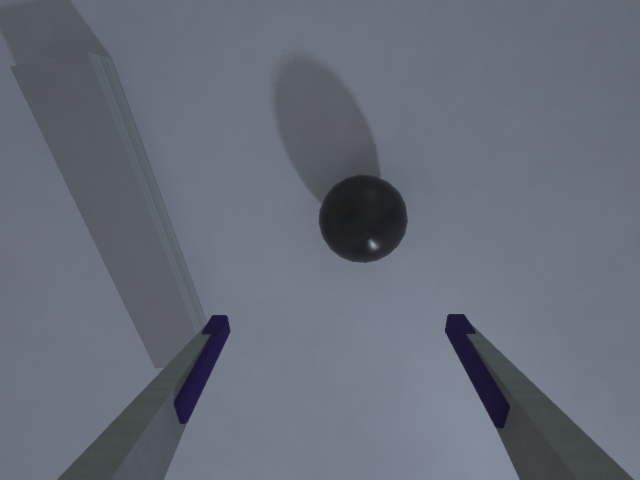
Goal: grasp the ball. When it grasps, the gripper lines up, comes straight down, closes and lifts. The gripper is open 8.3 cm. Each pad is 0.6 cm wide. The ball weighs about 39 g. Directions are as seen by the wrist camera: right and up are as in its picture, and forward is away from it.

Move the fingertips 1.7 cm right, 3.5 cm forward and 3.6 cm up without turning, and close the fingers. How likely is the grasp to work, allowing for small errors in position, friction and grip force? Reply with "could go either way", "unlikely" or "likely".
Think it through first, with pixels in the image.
Open fingertips: (284, 233) and (449, 230)
Their height above the table: 4.7 cm
Way in: clear.
The fingers overlap it by 0.3 cm from their tips.
They meet a corner or a slope.
That's too steep for friction to hold.
Answer: unlikely
